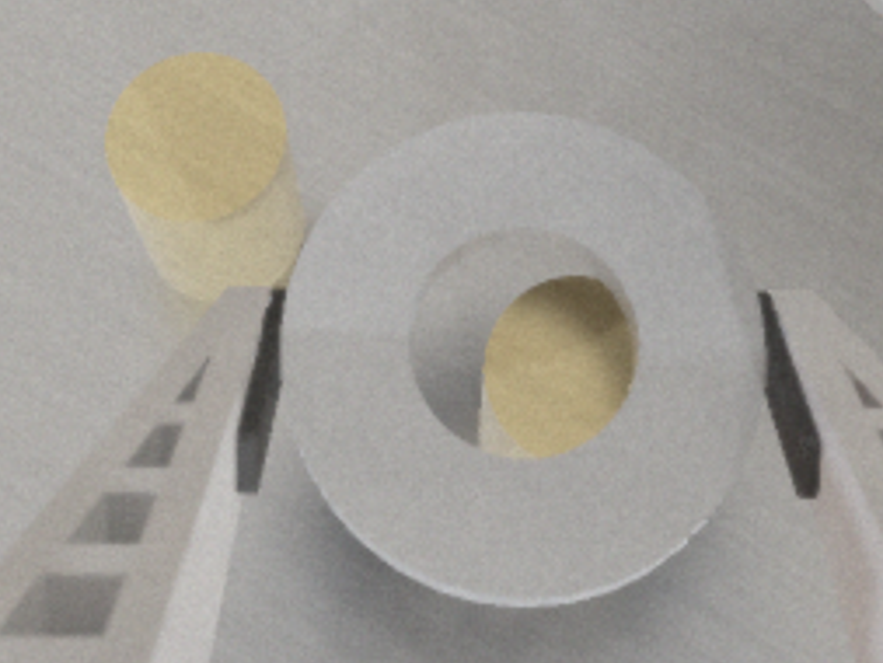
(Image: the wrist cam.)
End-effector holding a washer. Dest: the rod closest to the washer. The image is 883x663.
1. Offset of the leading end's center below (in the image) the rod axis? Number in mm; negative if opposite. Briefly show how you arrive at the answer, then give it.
Leading end at (520, 354), rod at (579, 369)
Gap along the axis ≈ 10.1 mm
Pushed straight on, it lands at (516, 381)
Its miss has a component of 11.3 px toward the bottom of the picture
Scale that way ≈ 10.51 px/mm
Offset = 11.3 / 10.51 = 1.1 mm
So: 1.1
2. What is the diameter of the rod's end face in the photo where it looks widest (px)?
196
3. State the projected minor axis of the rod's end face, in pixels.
188
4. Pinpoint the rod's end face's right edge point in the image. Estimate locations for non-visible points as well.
(675, 370)
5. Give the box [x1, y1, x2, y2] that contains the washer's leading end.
[284, 133, 756, 605]
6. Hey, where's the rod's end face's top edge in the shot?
(577, 275)
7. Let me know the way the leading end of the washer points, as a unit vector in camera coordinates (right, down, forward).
[-0.03, 0.49, 0.87]
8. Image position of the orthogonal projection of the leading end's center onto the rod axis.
(587, 342)
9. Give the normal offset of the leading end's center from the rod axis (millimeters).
6.2
